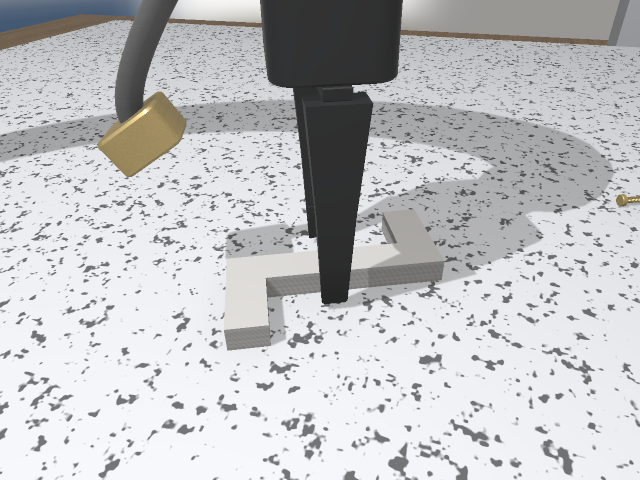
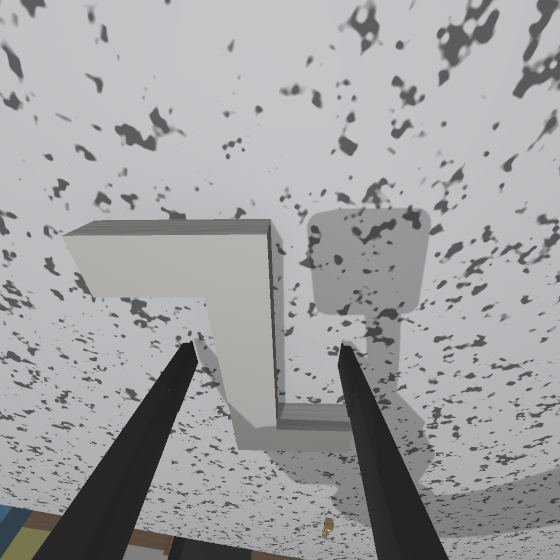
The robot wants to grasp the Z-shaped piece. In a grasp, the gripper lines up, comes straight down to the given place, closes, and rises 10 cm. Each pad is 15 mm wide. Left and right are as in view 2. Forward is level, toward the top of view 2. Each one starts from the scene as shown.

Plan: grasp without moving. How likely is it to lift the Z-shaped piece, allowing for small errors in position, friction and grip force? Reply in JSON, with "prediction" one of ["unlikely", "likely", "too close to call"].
{"prediction": "likely"}

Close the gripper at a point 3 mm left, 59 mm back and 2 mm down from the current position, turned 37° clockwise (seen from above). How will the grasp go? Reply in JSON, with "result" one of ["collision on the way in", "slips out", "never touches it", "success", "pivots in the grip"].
{"result": "slips out"}

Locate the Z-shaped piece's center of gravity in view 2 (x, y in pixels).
(250, 363)
